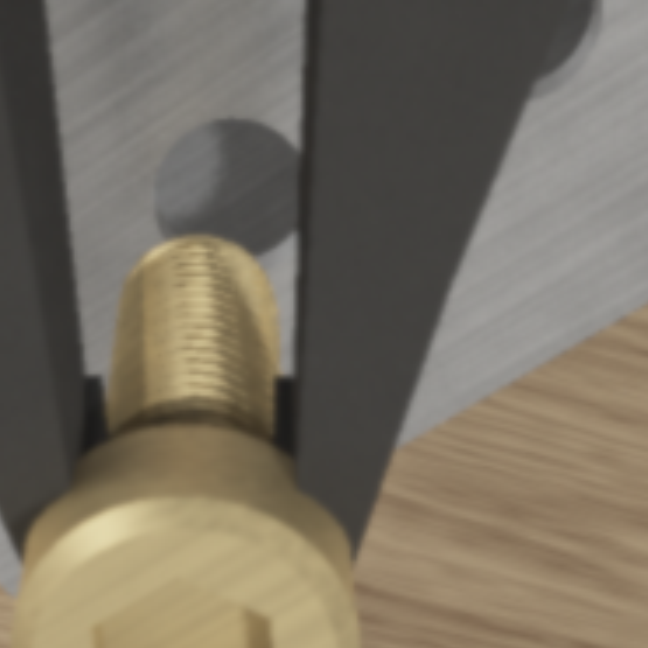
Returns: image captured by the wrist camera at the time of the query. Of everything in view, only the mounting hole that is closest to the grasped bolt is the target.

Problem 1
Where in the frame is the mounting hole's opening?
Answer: (233, 200)
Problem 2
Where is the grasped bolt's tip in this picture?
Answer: (198, 311)
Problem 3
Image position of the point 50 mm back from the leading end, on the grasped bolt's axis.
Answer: (191, 491)
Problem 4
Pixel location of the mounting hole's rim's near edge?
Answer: (236, 118)
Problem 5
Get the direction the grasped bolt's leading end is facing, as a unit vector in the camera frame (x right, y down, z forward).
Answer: [0.00, -0.58, 0.82]
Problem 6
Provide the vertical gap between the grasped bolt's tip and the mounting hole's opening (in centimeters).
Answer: 2.94 cm
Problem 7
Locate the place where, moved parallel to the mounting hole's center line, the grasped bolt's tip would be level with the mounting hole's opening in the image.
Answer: (202, 230)
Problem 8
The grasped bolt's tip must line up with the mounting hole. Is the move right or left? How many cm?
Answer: Right, 0.40 cm
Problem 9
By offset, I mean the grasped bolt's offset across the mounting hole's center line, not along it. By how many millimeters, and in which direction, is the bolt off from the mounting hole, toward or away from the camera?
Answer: 4.2 mm away from the camera
